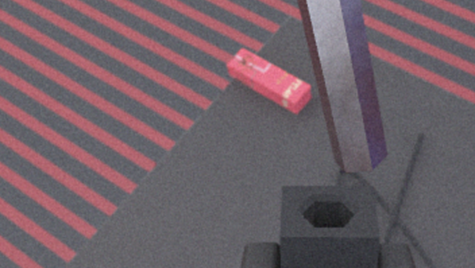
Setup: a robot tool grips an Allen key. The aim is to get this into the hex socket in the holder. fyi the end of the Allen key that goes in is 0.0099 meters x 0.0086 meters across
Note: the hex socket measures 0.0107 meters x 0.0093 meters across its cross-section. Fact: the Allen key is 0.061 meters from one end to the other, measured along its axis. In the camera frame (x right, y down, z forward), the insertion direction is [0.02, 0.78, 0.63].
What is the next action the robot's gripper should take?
Tilt the Allen key's tail end 13° right and 2° away from the camera, pivoting on its leading end. Roll it 9° counterclockwise, as seen from its tail end. Shift the Allen key 5.8 mm left and 3.1 mm away from the camera. Then push it straight in.
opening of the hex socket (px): x=328, y=210
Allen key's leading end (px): x=361, y=161
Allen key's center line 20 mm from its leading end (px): x=341, y=63
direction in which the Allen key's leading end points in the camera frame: [0.25, 0.75, 0.61]
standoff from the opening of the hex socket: 14.1 mm
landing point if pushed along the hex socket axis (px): x=357, y=221
